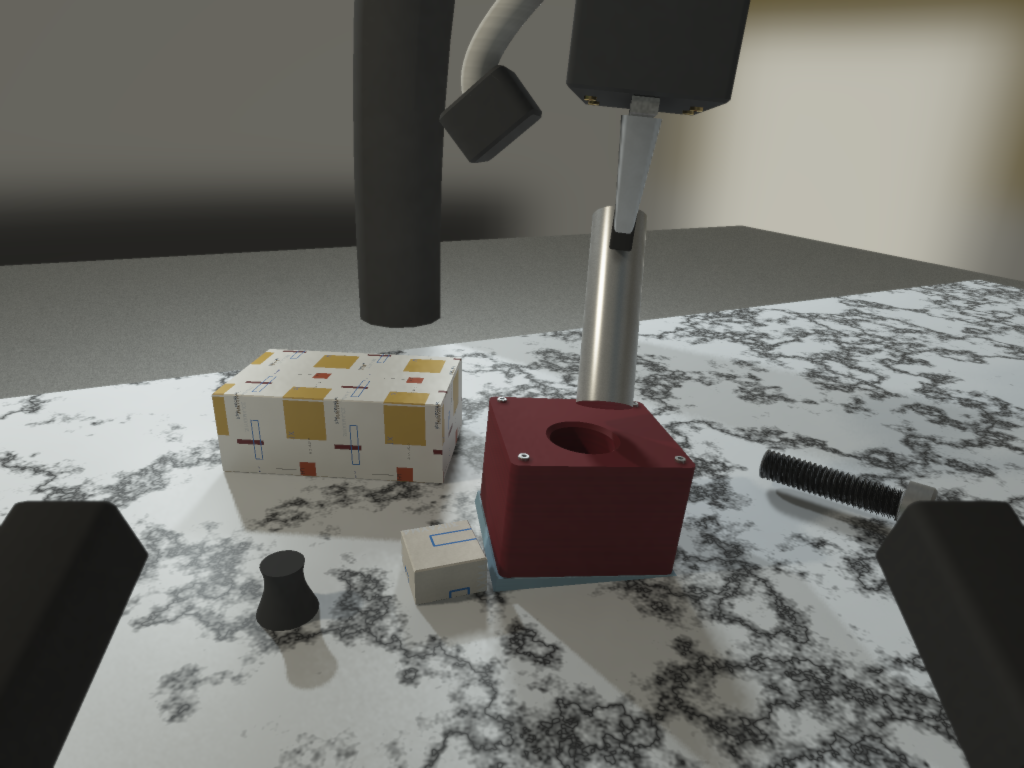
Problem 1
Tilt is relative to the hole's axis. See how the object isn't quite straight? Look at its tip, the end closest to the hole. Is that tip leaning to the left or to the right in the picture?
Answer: Right
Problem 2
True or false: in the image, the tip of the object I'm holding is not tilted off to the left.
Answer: True
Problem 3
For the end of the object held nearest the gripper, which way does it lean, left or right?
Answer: left
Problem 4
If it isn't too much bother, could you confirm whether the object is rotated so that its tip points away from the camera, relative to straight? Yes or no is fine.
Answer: No
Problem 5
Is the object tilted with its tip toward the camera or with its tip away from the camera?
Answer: It's tilted 30° with its tip toward the camera.
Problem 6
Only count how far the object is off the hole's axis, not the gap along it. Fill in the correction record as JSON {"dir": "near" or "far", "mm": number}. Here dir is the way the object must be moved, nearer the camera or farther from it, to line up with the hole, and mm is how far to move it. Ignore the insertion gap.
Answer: {"dir": "near", "mm": 9.0}
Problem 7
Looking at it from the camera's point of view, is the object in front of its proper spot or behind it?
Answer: behind
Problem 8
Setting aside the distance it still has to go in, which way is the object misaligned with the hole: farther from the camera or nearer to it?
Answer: Farther
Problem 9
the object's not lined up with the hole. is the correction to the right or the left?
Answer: to the left
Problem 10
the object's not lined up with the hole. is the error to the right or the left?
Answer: to the right
